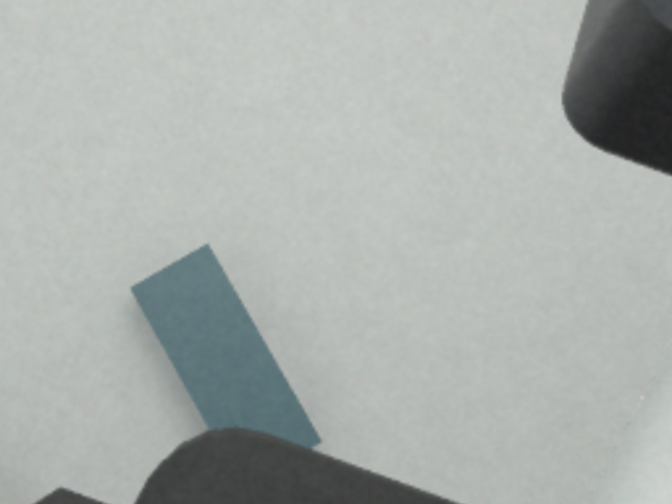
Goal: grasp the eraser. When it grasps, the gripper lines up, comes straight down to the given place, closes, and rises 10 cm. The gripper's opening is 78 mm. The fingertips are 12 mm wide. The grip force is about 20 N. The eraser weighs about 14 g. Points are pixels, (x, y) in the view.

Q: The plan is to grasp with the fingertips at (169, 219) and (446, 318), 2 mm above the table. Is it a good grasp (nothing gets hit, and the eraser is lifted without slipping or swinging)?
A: No
